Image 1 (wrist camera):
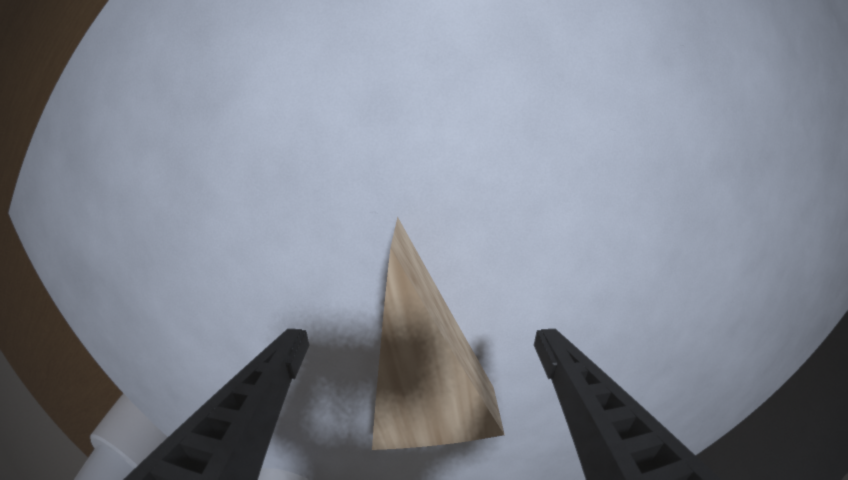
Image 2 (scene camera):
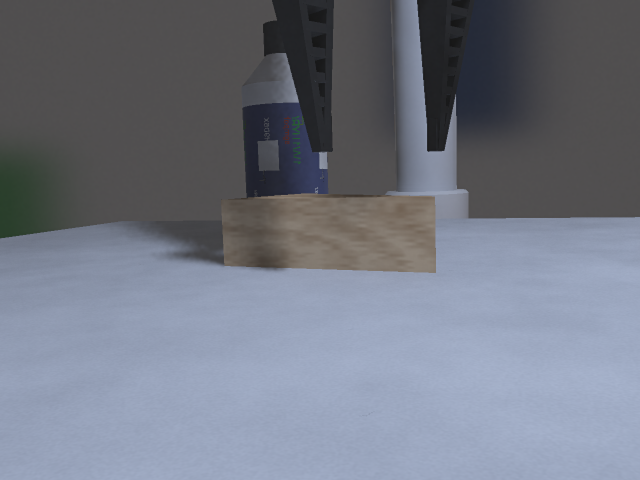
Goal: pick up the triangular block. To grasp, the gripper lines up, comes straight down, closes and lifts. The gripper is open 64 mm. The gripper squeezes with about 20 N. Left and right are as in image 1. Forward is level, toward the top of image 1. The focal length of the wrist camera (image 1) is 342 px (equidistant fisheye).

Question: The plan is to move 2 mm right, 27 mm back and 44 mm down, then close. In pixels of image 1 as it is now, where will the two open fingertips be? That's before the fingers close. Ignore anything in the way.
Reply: (351, 326) and (500, 326)

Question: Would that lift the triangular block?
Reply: Yes
